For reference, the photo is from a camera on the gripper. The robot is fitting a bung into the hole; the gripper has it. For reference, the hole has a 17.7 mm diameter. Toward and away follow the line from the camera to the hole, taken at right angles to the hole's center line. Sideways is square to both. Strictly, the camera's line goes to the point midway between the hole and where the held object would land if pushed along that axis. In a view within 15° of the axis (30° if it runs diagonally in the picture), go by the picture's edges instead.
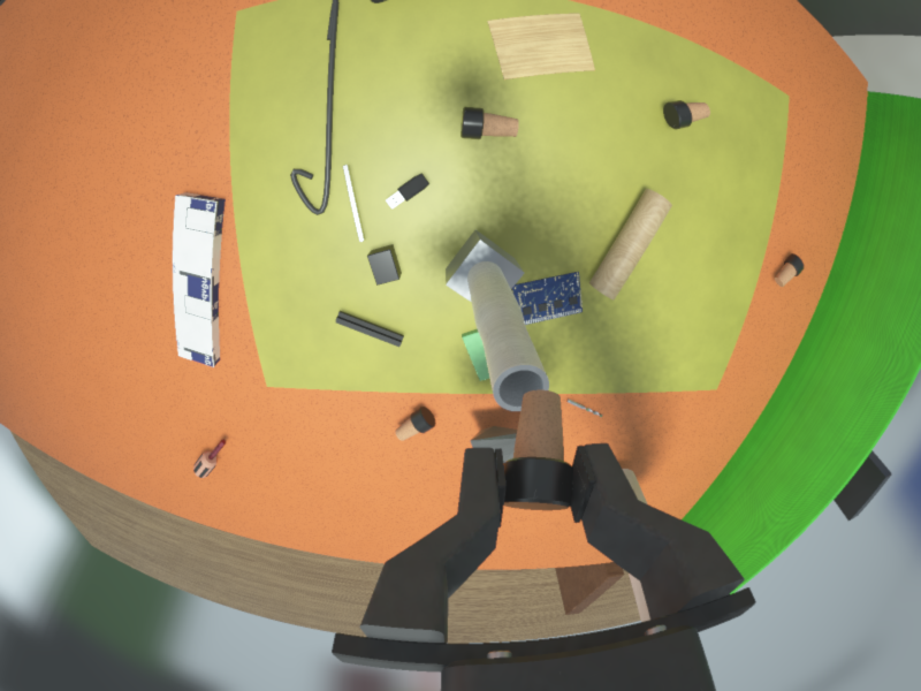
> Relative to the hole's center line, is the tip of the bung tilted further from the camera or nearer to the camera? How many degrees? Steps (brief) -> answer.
If it were straight, the bung would be seen about 40° from end-on
It's seen about 66° from end-on
Its tail end leans 66 - 40 = 26° further from the camera, so its tip points nearer to the camera
Answer: nearer, 26 degrees

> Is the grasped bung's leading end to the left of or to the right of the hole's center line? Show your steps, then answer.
Tip at [541, 397], hole at [521, 389]
Gap along the axis ≈ 10.3 mm
Pushed straight in, it lands at [535, 381]
Its miss has a component of 16.0 px to the right
Scale that way ≈ 2.57 px/mm
Offset = 16.0 / 2.57 = 6.2 mm
Answer: right

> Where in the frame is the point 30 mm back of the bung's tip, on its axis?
[536, 479]

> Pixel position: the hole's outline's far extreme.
[527, 405]

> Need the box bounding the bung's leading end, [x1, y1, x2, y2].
[523, 389, 560, 405]

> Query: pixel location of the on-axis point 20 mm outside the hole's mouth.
[531, 423]

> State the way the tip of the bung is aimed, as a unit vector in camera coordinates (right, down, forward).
[0.13, -0.86, 0.50]

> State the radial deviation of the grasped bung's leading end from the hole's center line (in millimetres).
6.3 mm
